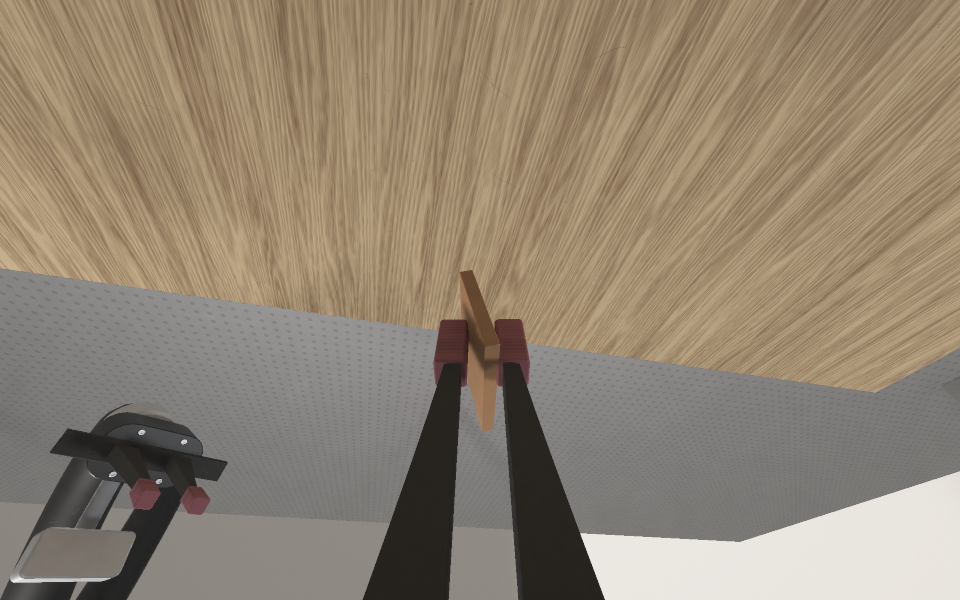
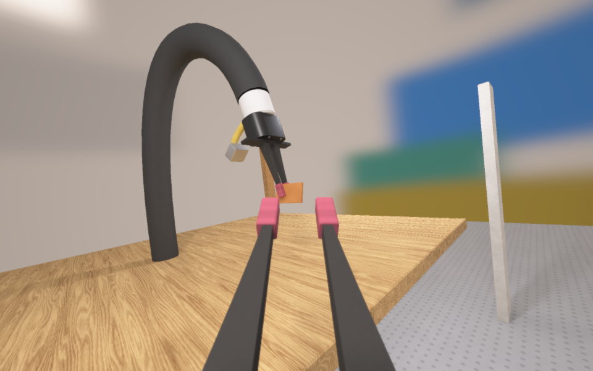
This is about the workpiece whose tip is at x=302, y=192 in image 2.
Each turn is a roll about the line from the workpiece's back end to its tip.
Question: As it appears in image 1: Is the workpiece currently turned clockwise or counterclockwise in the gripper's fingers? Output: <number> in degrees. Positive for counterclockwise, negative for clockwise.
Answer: 14

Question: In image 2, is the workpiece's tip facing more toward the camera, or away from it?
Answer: Toward

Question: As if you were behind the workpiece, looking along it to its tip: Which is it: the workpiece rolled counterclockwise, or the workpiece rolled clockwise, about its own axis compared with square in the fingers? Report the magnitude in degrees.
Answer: Counterclockwise, 14°

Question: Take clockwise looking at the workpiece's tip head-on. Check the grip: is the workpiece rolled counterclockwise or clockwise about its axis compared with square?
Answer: Clockwise
